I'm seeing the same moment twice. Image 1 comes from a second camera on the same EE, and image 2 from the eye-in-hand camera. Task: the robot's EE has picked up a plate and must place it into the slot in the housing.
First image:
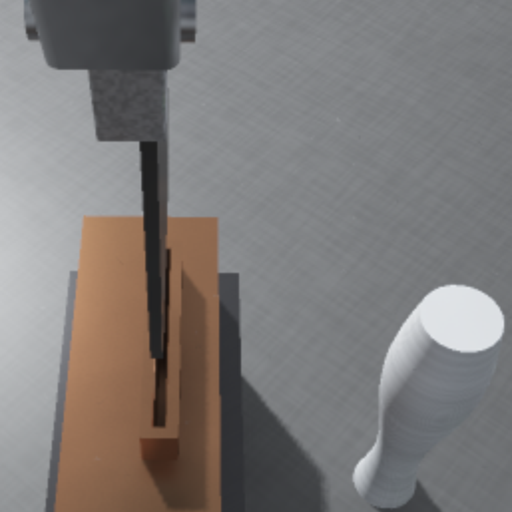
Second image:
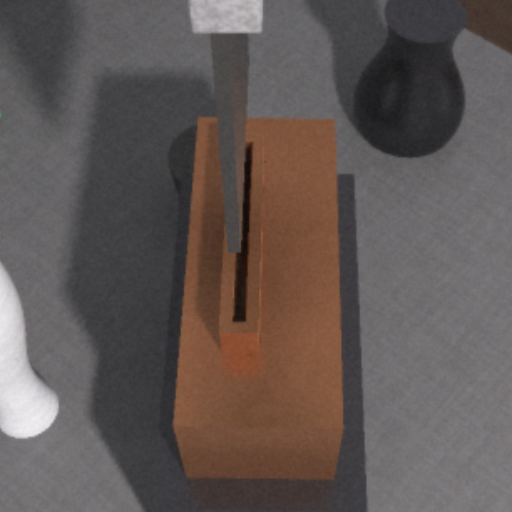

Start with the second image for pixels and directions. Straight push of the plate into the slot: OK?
Yes. It's lined up and straight, so slide it straight in.
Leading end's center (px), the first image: (160, 257)
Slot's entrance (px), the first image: (162, 331)
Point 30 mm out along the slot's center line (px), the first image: (160, 249)
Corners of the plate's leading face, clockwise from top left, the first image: (157, 170), (168, 170), (163, 359), (150, 359)
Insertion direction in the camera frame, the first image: [0.00, 0.51, 0.86]
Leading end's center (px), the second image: (239, 150)
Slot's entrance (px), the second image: (243, 225)
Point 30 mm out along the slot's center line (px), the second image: (238, 142)
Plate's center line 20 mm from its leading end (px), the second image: (235, 82)
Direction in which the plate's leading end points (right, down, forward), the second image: [0.00, 0.51, 0.86]
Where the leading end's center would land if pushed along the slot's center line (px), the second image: (243, 225)
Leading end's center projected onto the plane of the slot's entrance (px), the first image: (162, 331)

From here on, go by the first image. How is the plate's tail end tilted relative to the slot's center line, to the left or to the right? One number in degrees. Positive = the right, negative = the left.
0
